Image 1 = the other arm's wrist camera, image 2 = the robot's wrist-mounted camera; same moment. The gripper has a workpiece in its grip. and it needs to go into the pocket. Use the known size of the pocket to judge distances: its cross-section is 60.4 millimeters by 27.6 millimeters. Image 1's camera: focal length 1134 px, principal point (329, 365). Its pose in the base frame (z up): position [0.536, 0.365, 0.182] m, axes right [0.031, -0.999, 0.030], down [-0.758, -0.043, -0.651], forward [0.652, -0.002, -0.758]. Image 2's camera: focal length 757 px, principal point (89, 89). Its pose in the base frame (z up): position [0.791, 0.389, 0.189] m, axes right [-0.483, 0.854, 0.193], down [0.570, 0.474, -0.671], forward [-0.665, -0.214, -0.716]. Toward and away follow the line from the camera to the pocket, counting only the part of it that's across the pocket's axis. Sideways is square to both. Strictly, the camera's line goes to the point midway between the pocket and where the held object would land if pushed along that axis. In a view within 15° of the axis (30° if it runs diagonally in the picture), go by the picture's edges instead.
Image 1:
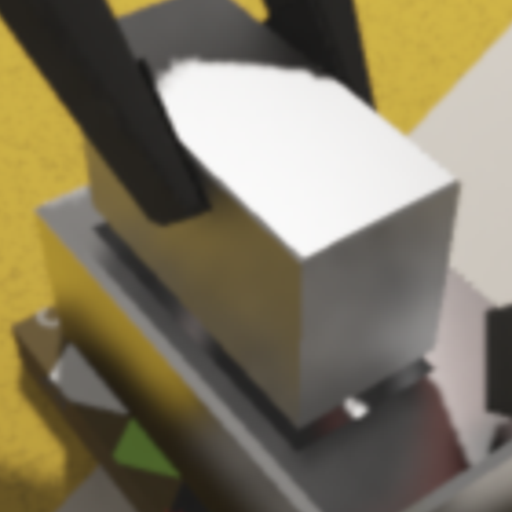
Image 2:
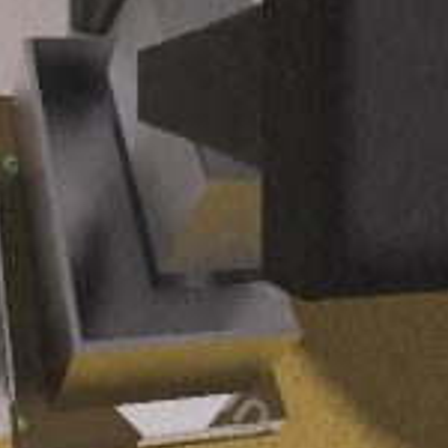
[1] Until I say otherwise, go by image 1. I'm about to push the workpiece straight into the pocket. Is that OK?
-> Yes. It's lined up and straight, so slide it straight in.
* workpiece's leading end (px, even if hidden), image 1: (255, 277)
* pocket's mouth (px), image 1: (255, 294)
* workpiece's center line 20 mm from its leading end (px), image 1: (253, 183)
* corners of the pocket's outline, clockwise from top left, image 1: (91, 227), (222, 168), (436, 369), (296, 452)
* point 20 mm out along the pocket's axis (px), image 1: (252, 203)
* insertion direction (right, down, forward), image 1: [-0.03, 0.65, 0.76]
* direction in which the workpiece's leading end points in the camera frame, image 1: [-0.03, 0.65, 0.76]
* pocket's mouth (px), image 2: (177, 174)
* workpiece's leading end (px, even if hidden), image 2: (182, 163)
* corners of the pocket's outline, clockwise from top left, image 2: (101, 83), (197, 84), (267, 281), (151, 289)
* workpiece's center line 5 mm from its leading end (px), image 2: (187, 150)
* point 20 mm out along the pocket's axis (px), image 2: (201, 122)
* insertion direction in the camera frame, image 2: [-0.19, 0.67, 0.72]
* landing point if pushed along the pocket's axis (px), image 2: (177, 173)
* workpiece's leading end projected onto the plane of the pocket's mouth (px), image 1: (256, 295)

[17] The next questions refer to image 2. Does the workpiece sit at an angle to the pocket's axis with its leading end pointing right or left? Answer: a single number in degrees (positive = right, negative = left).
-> 0.3
